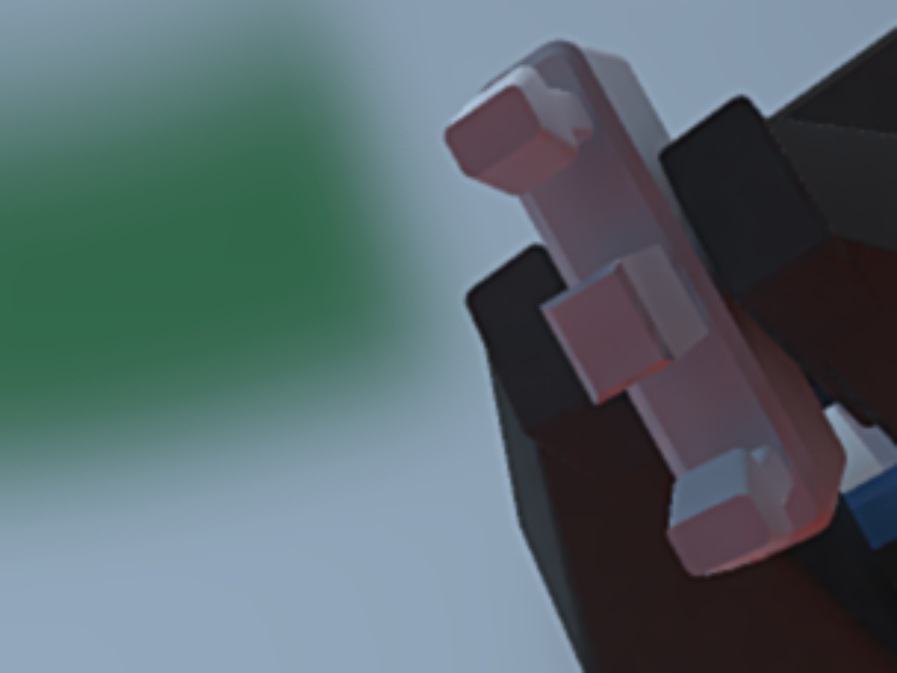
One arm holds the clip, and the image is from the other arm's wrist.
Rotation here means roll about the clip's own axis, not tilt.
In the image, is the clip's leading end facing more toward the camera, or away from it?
Toward
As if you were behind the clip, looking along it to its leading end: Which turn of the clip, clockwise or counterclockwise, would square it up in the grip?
Clockwise
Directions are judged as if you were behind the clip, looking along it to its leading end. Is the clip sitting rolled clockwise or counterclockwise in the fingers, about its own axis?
Counterclockwise
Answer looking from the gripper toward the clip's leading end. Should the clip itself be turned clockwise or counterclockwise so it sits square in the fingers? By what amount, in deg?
Clockwise, 4°
